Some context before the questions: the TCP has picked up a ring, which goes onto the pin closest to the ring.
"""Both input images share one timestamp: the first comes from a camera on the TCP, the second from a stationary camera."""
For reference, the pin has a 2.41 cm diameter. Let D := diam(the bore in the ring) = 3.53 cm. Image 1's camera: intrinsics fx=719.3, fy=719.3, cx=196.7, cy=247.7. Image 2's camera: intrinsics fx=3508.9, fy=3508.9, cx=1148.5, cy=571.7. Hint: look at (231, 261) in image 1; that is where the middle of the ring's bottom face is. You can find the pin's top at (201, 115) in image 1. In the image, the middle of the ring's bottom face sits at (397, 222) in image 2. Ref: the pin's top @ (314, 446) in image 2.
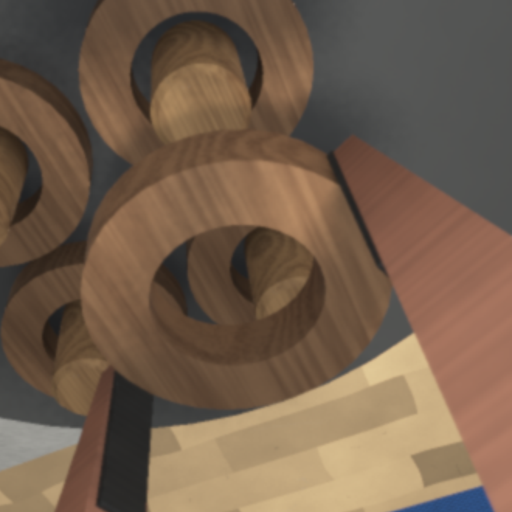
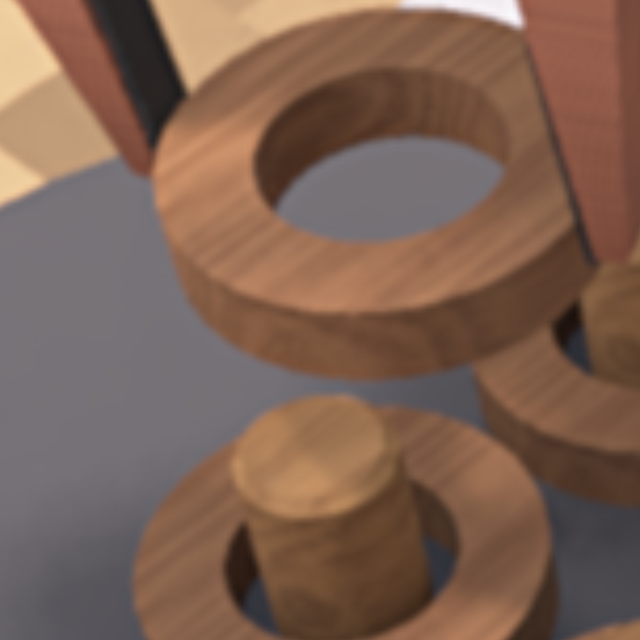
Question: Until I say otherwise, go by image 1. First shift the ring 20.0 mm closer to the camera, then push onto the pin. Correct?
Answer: Yes. It's already straight, so go ahead.
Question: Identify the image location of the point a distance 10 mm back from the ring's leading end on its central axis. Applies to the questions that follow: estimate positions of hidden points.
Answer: (235, 289)
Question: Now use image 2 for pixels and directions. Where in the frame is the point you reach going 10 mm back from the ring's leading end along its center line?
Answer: (385, 170)
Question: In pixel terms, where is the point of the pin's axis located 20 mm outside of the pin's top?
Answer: (289, 350)
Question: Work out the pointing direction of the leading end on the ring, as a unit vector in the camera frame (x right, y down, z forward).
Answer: [-0.01, 0.65, 0.76]
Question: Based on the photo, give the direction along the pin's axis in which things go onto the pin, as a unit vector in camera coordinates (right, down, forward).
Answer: [-0.01, 0.65, 0.76]
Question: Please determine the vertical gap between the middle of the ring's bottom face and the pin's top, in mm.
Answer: 32.4 mm
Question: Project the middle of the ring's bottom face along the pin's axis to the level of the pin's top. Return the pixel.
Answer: (431, 382)
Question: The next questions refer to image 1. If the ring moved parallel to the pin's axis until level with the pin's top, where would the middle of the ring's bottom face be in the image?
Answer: (220, 187)
